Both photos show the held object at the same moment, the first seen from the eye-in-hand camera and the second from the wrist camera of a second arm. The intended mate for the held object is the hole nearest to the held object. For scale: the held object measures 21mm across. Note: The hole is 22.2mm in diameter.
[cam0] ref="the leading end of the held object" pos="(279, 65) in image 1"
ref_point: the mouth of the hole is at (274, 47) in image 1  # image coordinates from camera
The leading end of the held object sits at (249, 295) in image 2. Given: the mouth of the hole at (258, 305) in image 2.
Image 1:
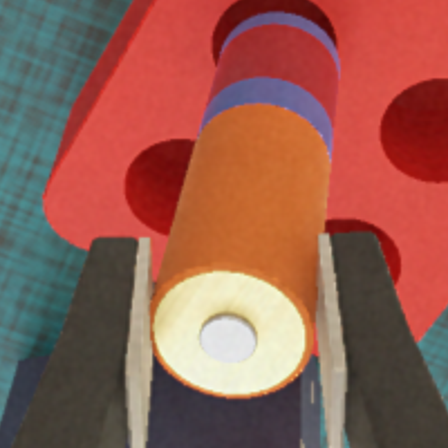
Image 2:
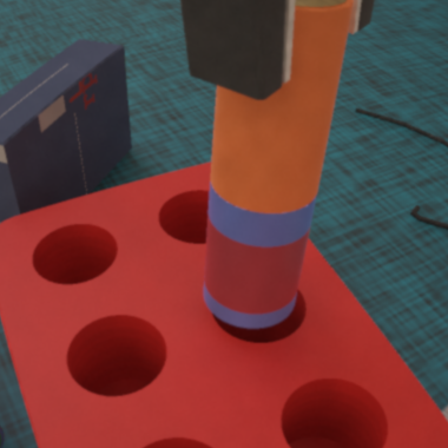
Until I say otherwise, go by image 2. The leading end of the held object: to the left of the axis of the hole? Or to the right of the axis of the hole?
left
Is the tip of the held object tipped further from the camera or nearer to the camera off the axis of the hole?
nearer
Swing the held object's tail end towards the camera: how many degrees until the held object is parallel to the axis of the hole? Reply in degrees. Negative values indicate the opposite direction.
4
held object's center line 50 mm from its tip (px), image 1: (247, 237)
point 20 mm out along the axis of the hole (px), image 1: (271, 104)
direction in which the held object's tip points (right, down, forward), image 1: [0.10, -0.41, 0.91]
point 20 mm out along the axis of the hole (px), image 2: (264, 241)
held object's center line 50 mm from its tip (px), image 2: (275, 95)
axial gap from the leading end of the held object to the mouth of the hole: 2.9 mm
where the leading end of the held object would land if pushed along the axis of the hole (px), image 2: (248, 303)
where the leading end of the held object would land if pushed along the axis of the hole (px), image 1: (280, 57)
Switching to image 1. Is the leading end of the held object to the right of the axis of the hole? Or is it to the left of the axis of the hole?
right
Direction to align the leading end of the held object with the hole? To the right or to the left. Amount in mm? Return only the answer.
left, 1.1 mm
